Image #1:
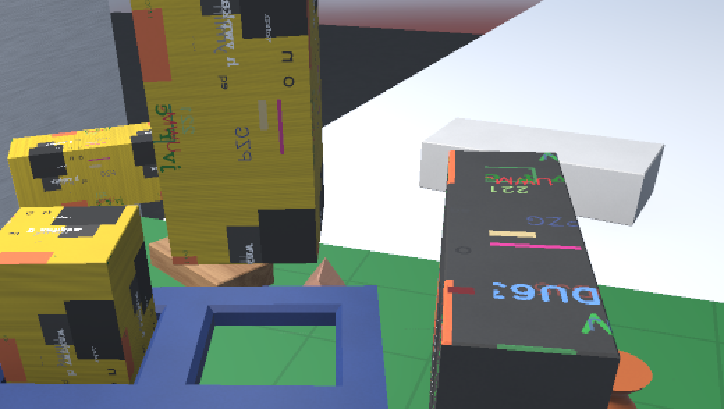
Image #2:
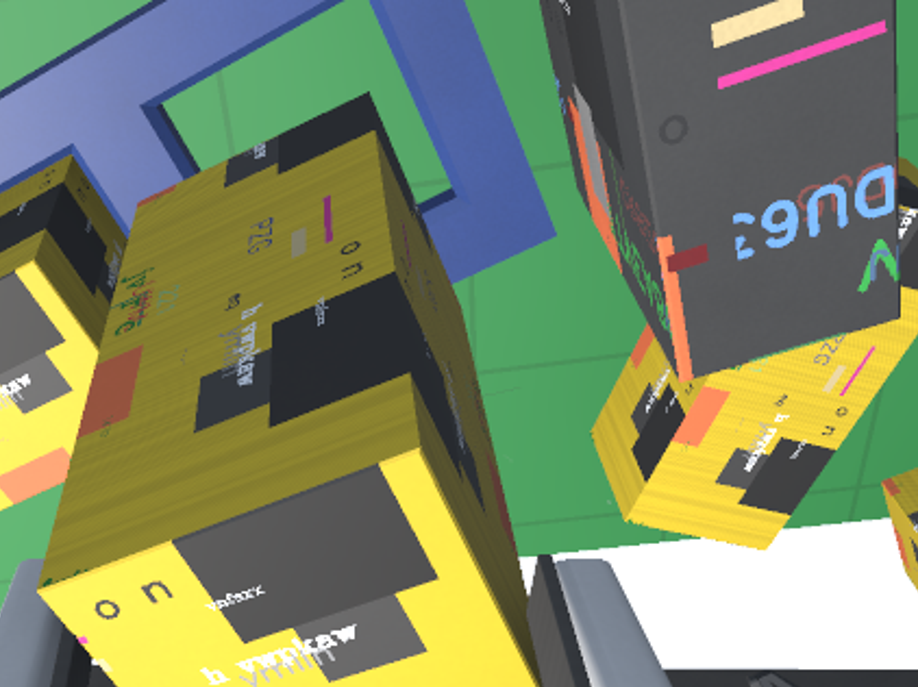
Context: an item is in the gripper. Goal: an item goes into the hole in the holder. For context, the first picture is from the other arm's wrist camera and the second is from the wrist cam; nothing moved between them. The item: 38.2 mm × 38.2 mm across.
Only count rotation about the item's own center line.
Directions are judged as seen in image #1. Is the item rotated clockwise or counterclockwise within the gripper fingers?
Counterclockwise
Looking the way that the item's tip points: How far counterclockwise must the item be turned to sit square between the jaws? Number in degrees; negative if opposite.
-26
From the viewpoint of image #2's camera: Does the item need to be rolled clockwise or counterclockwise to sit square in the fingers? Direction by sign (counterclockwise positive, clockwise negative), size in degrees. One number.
-26
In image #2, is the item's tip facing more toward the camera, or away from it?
Away
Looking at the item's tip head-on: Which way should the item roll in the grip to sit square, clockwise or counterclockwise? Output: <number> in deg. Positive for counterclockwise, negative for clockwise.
26
